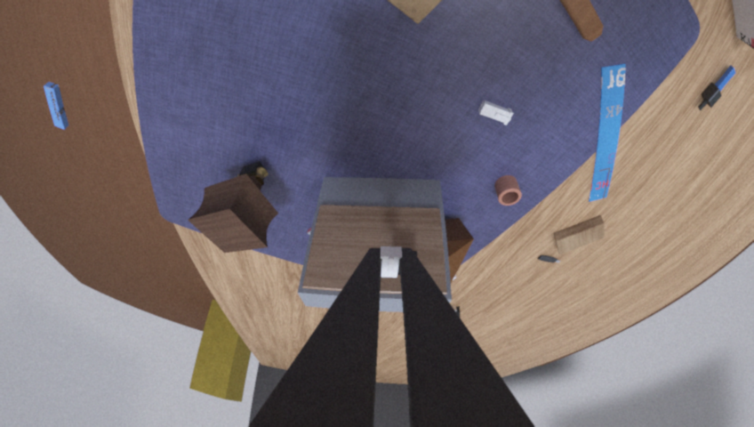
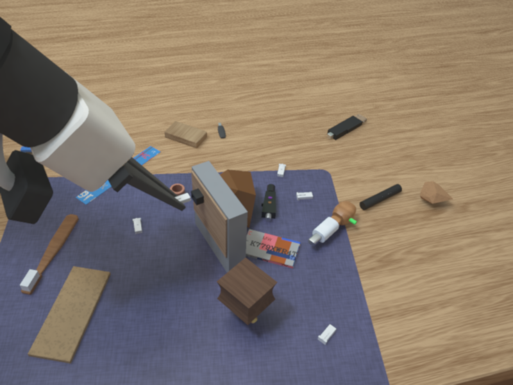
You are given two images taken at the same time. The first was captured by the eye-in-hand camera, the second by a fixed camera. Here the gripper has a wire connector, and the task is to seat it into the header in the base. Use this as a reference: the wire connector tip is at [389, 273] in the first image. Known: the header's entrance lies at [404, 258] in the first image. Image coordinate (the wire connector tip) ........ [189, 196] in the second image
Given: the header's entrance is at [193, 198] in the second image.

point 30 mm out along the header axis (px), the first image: [408, 226]
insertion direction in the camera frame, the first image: [0.02, 0.63, 0.77]
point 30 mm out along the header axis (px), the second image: [167, 207]
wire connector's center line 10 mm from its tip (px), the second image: [180, 199]
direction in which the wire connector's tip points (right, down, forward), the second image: [0.88, -0.32, 0.35]
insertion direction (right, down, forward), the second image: [0.86, -0.33, 0.38]
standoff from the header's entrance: 8.4 mm
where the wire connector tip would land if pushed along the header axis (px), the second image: [196, 194]
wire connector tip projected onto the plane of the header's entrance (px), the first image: [388, 280]
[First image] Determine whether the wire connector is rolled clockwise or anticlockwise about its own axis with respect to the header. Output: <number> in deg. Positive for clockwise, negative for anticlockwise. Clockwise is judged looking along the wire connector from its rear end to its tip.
-2
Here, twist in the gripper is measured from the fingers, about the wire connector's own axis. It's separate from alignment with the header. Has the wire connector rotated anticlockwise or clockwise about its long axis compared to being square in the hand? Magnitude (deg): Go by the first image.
0 deg
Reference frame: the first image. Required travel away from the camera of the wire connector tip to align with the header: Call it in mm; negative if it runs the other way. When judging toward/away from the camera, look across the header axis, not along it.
14.2
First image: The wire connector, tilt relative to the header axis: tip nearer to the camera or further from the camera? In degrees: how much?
nearer, 1 deg
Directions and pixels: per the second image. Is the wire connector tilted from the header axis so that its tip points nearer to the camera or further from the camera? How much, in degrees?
nearer, 2 deg
